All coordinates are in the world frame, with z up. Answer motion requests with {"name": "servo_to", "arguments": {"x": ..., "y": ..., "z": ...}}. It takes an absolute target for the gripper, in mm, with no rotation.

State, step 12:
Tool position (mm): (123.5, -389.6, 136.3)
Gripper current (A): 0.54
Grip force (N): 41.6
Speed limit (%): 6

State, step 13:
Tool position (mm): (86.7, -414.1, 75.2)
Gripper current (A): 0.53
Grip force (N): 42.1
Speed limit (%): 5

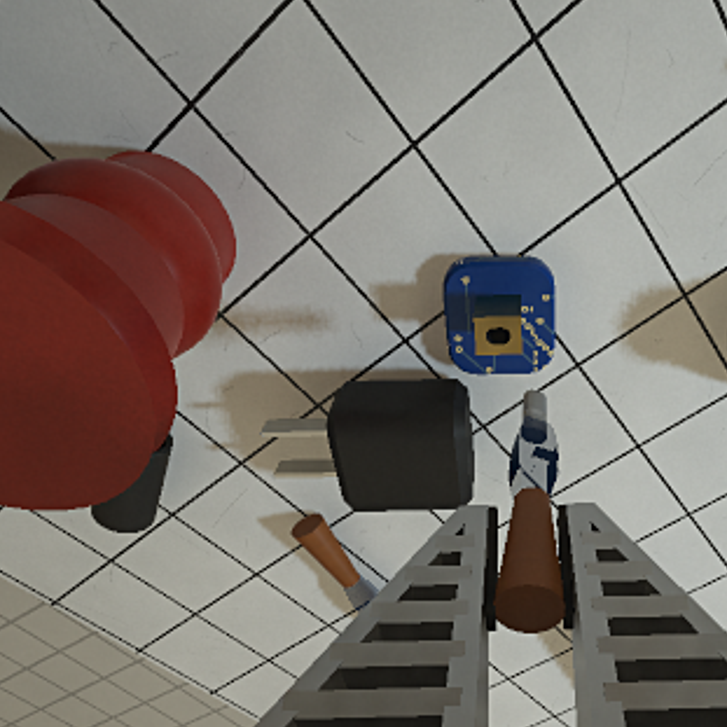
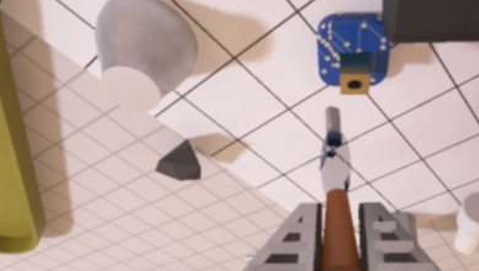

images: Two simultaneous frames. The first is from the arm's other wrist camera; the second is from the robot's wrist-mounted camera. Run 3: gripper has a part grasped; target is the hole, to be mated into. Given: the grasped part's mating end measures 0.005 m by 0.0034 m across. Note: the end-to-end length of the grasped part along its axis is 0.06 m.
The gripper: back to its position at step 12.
{"name": "servo_to", "arguments": {"x": 123.5, "y": -389.6, "z": 136.3}}
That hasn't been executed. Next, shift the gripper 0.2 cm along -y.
{"name": "servo_to", "arguments": {"x": 86.7, "y": -416.1, "z": 75.2}}
